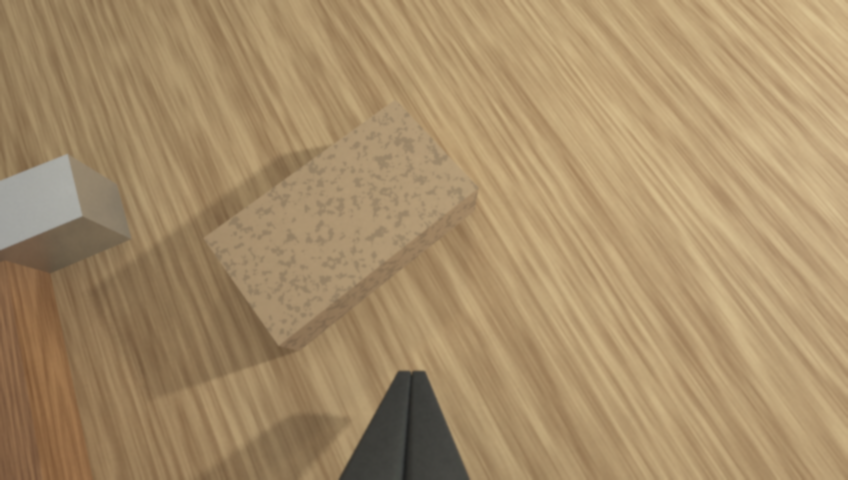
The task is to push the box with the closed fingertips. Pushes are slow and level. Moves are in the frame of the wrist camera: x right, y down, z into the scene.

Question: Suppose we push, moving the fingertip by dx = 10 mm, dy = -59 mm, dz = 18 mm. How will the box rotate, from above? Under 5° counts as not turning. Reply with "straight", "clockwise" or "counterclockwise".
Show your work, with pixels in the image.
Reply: The push goes from [412, 379] to [441, 198].
In the image, it goes mostly up.
The center of mass is at [348, 223]. Projected to the push's height, it's at [345, 220].
The push's line passes right of the center of mass.
Pushing up, right of the center of mass, turns it counterclockwise.
Answer: counterclockwise

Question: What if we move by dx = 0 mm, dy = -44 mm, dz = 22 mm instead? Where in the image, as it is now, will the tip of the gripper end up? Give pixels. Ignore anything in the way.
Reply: [413, 240]
